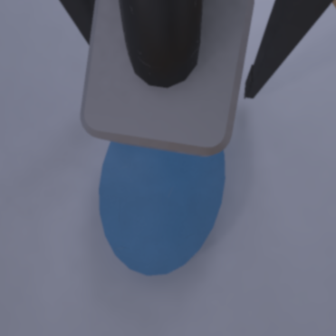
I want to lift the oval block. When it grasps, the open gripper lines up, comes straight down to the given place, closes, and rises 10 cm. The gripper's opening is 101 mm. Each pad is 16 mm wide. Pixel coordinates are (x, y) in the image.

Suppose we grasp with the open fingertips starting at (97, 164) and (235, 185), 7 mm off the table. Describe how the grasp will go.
It's held firmly, and lifts cleanly.
